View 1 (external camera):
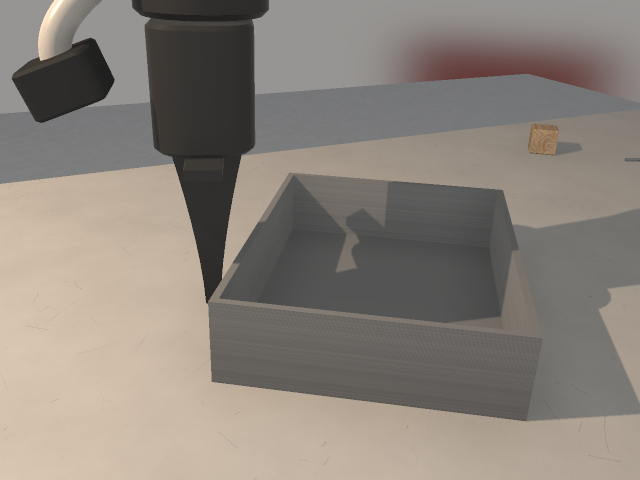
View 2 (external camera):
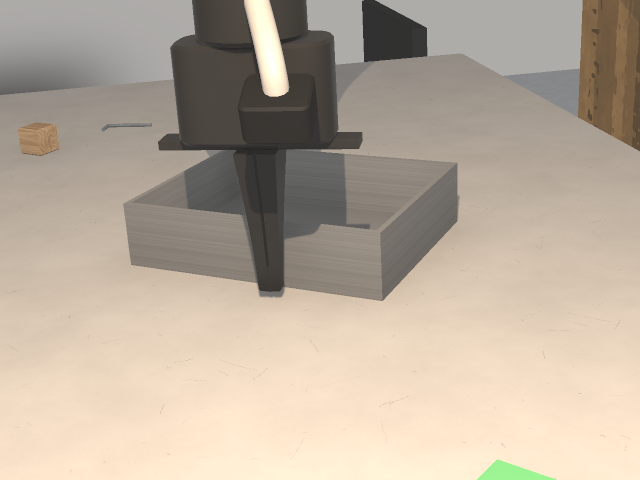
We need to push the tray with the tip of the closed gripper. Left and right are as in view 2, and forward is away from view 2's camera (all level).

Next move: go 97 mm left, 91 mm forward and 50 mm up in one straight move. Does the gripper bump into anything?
Yes
